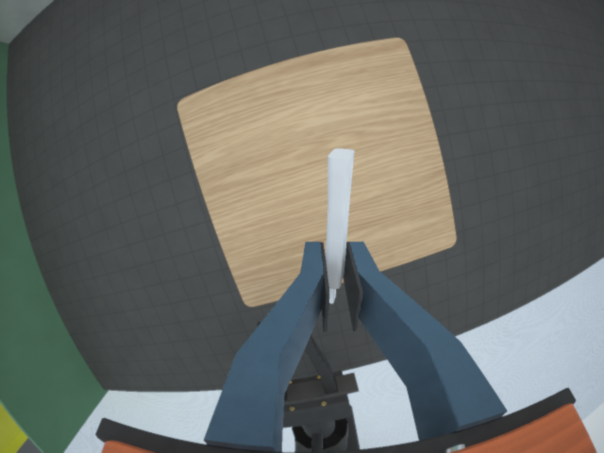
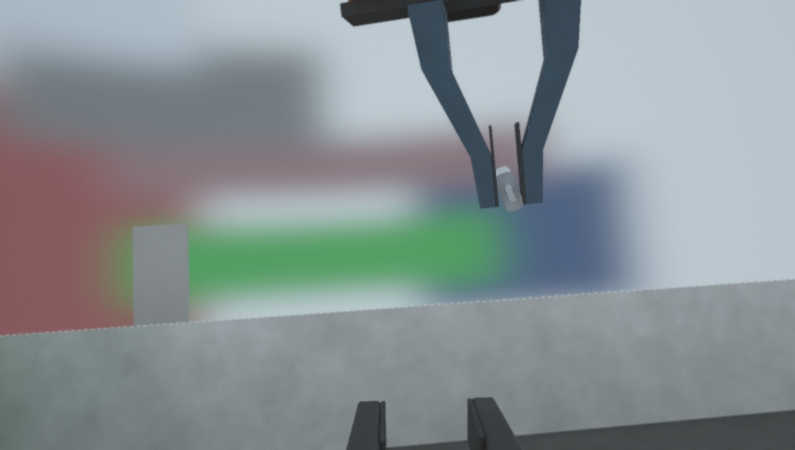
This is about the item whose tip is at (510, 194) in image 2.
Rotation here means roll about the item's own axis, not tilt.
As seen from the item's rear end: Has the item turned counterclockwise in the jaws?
No
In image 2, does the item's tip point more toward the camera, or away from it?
Toward
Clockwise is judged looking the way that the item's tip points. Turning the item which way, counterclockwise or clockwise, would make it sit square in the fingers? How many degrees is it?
16° counterclockwise
